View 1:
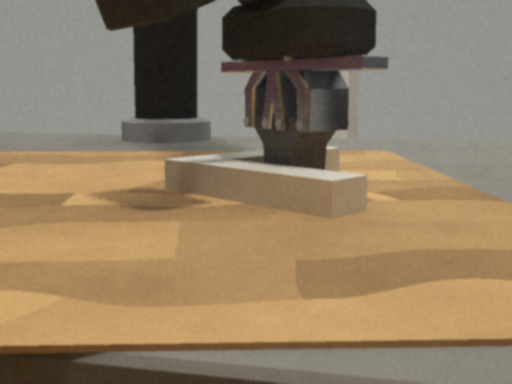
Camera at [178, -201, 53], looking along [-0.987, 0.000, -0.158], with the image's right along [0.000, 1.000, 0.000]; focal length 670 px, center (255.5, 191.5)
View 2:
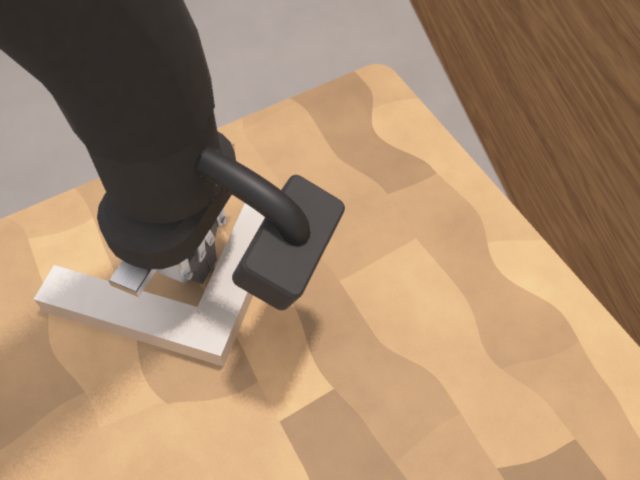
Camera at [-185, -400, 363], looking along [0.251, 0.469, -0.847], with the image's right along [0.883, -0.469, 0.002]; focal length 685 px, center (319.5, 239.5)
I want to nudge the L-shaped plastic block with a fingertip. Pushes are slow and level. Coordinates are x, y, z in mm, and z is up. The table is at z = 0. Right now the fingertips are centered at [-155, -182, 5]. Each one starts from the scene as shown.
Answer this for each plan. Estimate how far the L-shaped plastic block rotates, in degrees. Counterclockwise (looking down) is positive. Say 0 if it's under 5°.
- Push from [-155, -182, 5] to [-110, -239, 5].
-16
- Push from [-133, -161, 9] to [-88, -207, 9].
-38
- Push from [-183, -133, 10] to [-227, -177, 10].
19
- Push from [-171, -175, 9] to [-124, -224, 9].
-6
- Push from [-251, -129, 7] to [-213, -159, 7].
0
